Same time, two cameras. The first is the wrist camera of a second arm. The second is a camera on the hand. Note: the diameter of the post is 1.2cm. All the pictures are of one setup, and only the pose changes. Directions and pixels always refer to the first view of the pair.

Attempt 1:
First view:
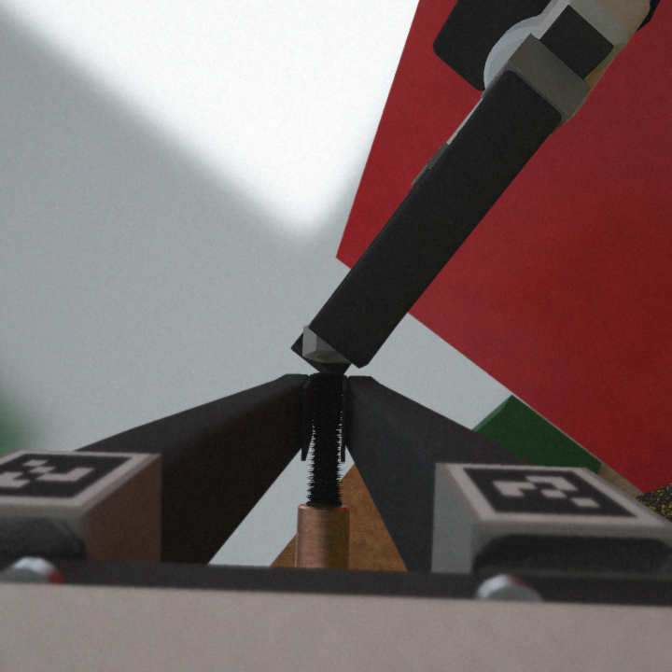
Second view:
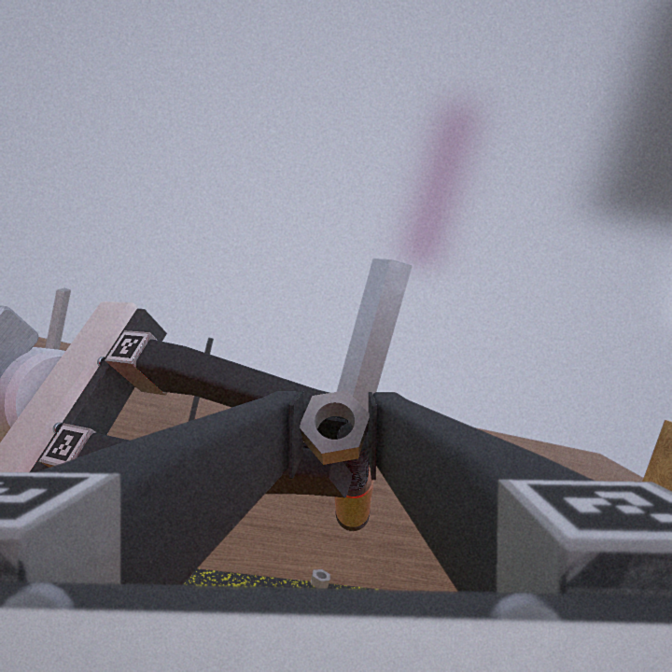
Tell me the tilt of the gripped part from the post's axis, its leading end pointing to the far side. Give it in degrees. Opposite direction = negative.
0
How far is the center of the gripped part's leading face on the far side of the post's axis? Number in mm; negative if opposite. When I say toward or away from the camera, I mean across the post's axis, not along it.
-5.7
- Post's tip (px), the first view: x=328, y=374

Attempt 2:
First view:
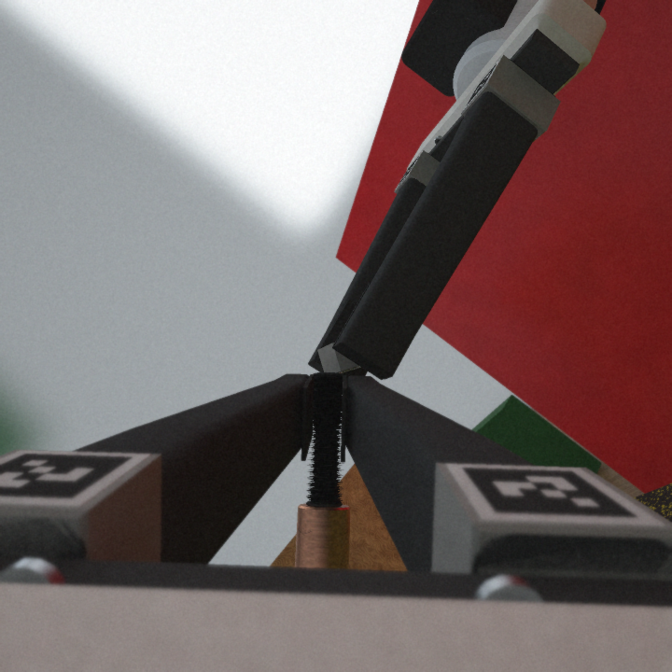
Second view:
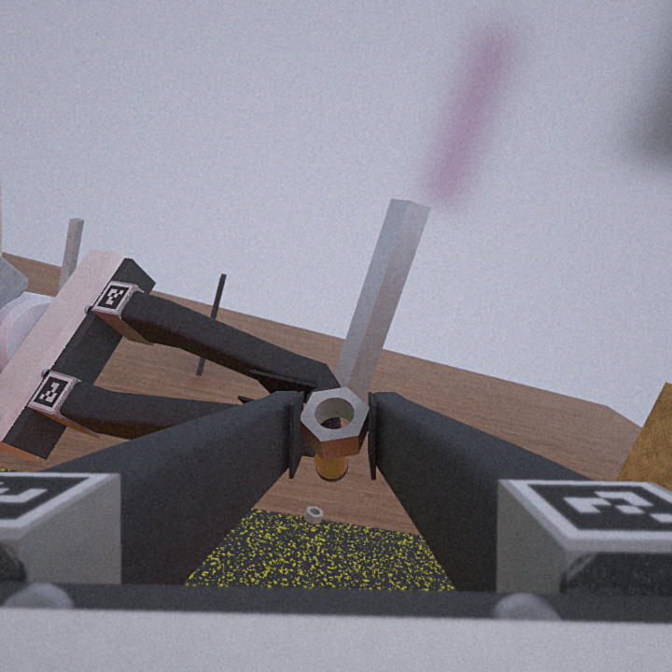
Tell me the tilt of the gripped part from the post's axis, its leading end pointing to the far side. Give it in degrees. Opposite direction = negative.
8
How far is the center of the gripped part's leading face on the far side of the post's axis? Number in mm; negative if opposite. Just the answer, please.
8.5
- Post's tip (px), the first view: x=328, y=374

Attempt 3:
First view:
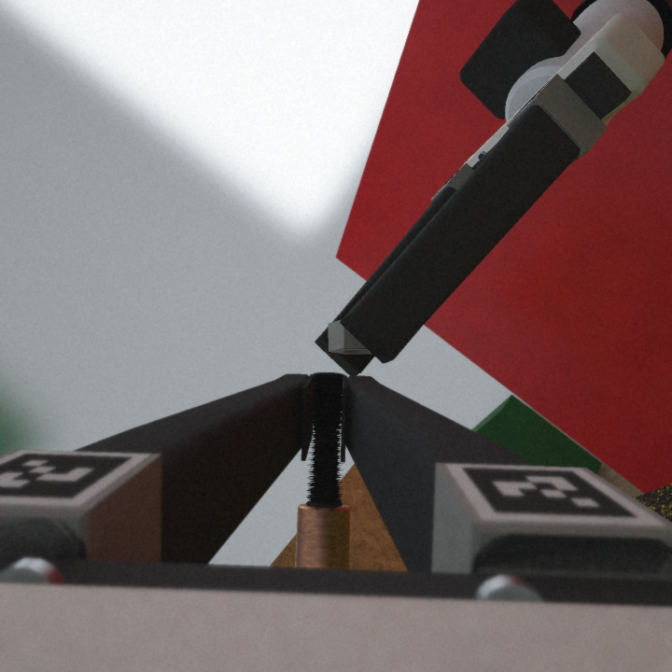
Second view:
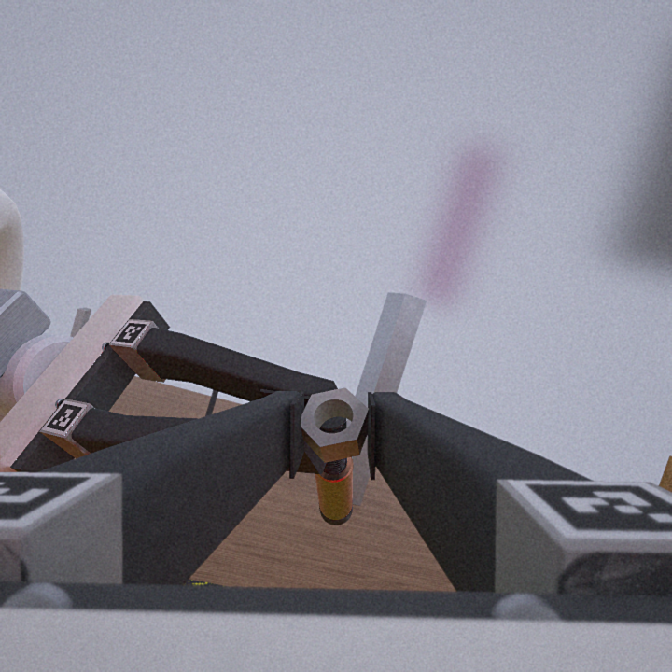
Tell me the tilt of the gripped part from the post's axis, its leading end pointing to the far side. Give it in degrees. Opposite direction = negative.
7
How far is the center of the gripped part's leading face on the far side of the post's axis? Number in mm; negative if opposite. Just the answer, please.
6.6
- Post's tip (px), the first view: x=328, y=374

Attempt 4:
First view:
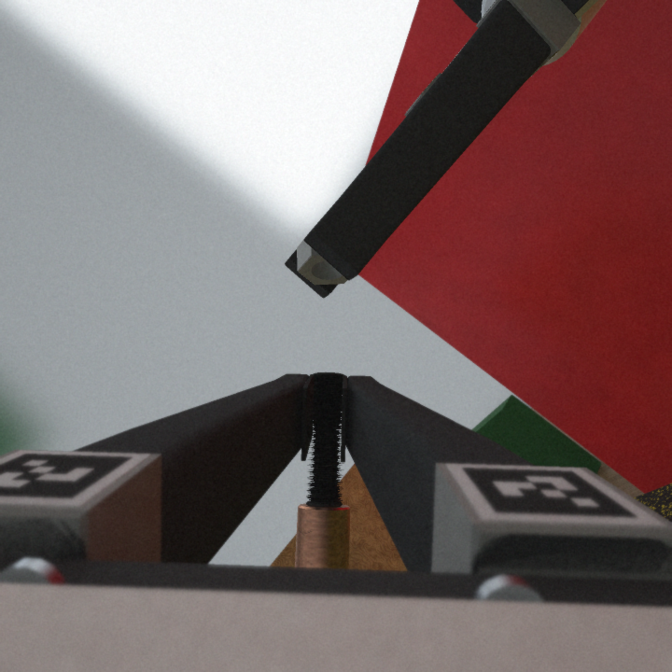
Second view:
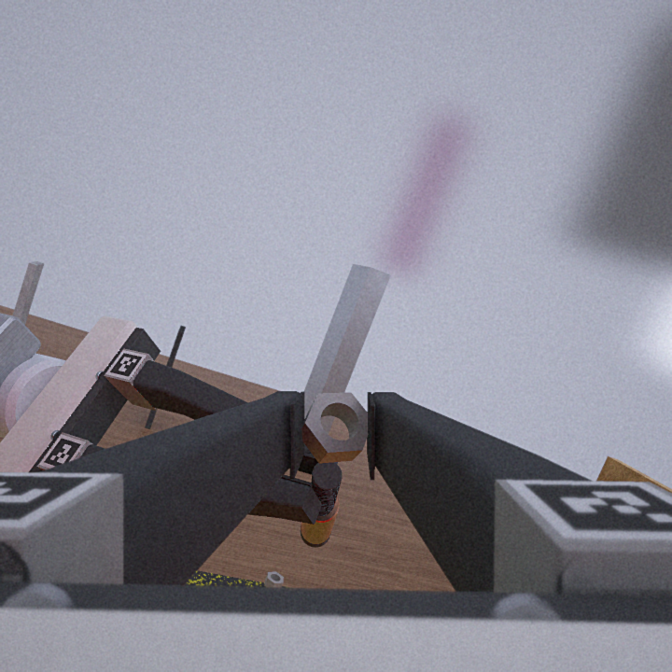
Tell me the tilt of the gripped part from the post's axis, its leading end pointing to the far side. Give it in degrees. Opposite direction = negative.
-11
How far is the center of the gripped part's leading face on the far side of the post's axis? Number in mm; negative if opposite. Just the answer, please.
-1.7
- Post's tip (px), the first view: x=328, y=374

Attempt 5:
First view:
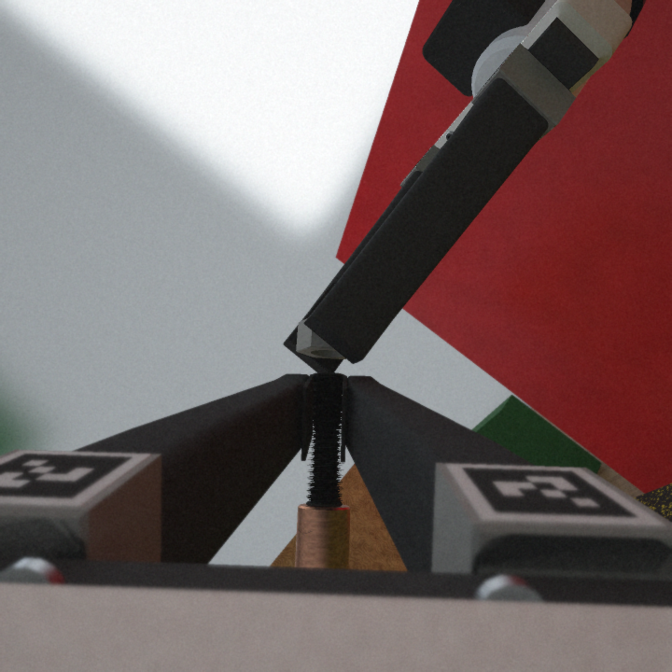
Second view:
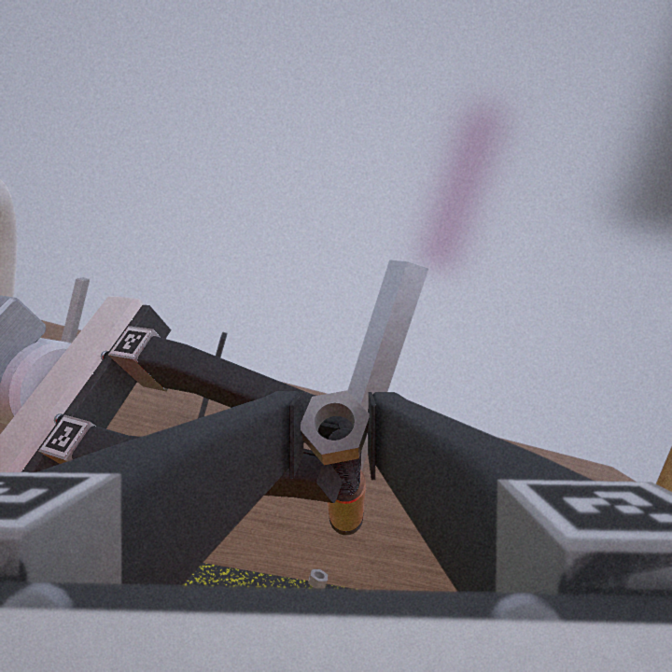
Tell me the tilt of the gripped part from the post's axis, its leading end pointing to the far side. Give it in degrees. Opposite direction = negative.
1
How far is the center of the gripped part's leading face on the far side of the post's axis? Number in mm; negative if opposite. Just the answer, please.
-2.8
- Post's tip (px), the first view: x=328, y=374

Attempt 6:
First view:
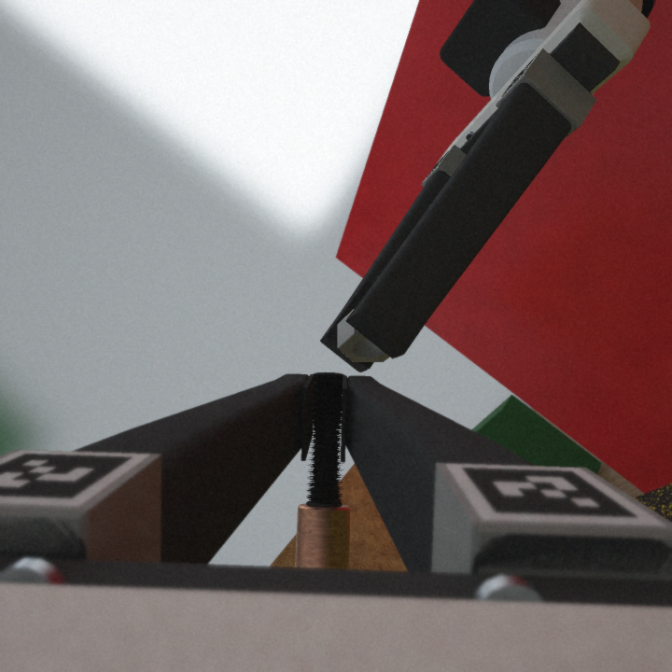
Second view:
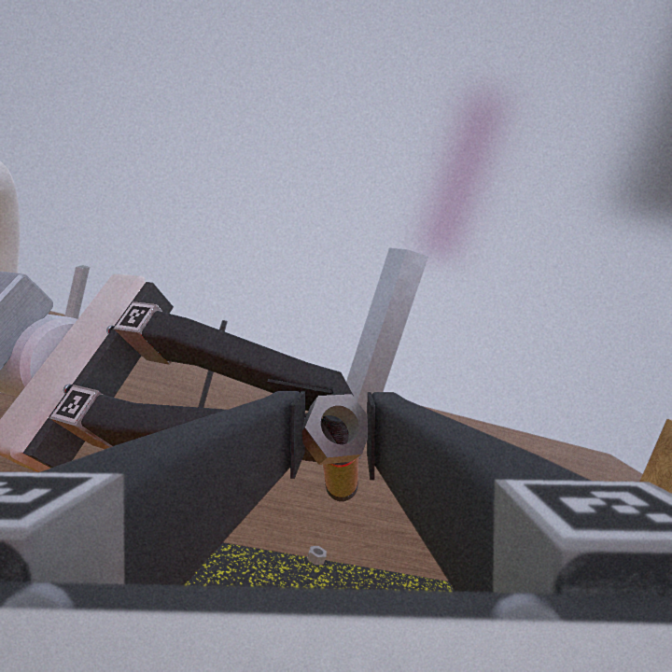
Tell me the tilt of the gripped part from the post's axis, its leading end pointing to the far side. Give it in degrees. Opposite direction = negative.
-19
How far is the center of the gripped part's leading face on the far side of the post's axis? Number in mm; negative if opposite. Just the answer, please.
2.8
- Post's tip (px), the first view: x=328, y=374
